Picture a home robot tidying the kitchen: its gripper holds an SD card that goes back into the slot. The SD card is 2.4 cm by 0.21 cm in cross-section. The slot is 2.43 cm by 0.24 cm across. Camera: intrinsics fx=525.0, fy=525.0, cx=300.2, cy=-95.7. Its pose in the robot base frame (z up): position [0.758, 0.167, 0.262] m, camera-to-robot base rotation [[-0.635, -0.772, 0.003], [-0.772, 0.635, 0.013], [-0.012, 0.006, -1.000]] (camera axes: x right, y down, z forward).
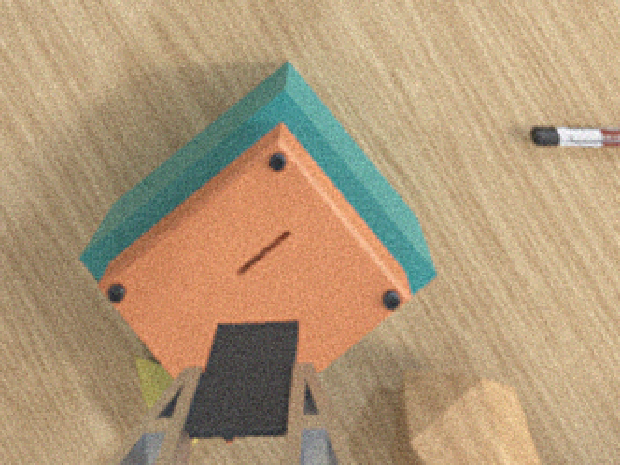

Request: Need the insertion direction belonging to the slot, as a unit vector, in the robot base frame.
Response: [0.00, 0.00, -1.00]

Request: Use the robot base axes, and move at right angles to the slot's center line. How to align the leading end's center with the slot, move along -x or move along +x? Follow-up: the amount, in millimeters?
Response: 0.0 mm

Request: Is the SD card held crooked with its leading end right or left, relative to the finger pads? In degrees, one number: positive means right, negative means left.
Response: 0

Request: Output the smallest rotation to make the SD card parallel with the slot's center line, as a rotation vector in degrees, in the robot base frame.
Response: [1, -3, 0]

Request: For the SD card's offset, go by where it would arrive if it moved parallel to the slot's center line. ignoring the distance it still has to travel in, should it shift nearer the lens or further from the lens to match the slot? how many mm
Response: further from the lens, 1.2 mm

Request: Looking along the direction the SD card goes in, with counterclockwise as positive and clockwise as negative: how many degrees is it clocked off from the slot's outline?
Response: -35°

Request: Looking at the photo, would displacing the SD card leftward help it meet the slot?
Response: Yes

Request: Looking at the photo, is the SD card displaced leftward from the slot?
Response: No

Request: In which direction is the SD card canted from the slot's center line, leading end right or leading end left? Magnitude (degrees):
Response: 3° right
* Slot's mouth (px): (263, 253)
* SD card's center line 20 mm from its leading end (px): (247, 386)
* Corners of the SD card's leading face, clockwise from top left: (217, 323), (298, 319), (299, 327), (217, 330)
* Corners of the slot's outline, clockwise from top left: (234, 271), (287, 228), (292, 234), (239, 277)
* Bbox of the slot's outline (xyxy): [234, 228, 292, 277]
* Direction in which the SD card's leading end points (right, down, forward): [0.06, 0.01, 1.00]
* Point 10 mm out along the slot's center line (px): (260, 273)
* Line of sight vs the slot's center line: 34°
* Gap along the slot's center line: 32.8 mm
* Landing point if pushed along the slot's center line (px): (266, 250)
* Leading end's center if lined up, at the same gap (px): (254, 328)
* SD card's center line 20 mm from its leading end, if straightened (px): (250, 388)
